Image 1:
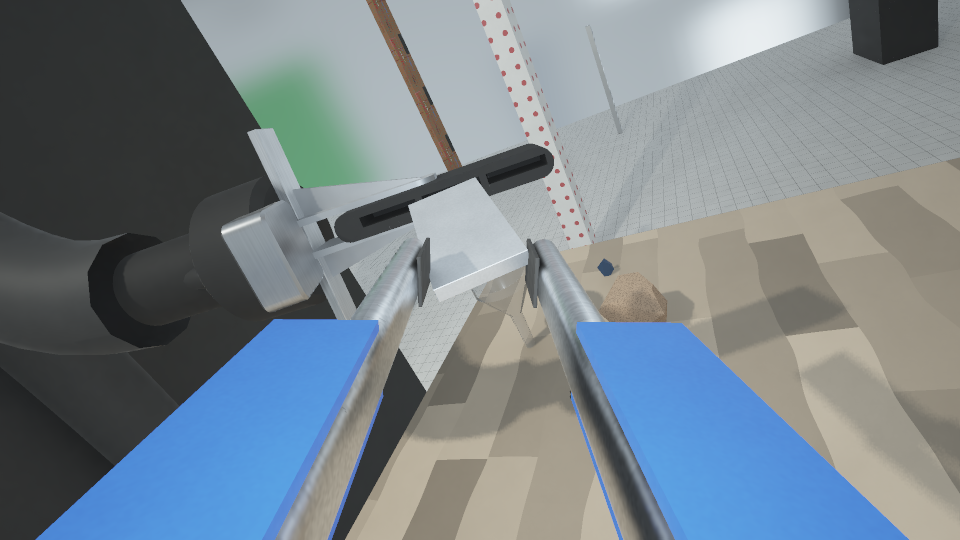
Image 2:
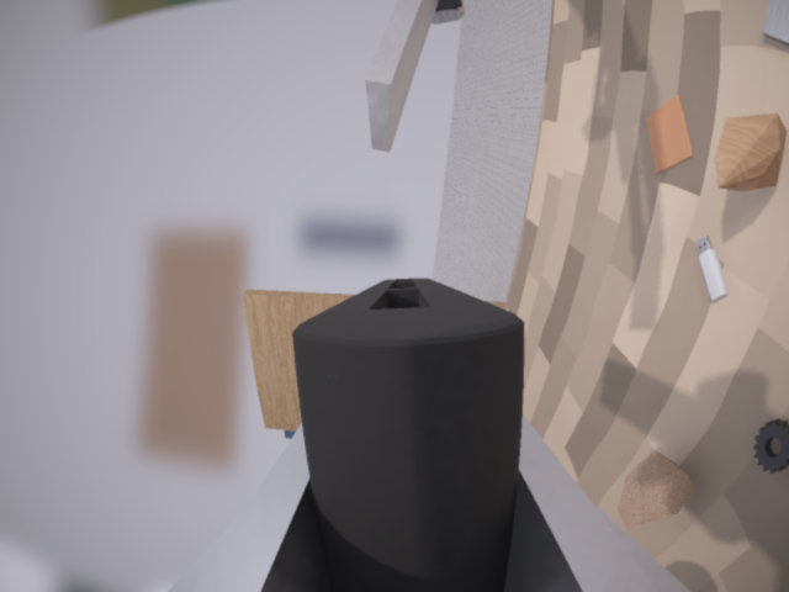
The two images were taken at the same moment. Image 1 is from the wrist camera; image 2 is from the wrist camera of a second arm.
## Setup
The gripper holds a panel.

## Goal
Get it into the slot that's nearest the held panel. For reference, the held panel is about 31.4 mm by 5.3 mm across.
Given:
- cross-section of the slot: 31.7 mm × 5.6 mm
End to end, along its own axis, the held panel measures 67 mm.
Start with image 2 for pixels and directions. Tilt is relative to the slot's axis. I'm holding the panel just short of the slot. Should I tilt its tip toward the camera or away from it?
Away from the camera.
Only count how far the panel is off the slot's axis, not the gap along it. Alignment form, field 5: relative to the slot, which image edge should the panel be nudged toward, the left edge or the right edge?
Right edge
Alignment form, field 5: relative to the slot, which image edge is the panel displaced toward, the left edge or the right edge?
Left edge
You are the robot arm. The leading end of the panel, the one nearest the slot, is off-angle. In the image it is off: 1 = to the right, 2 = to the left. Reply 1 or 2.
2
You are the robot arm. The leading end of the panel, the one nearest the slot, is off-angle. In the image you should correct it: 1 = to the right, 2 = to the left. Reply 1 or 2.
1
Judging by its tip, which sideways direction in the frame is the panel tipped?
Left
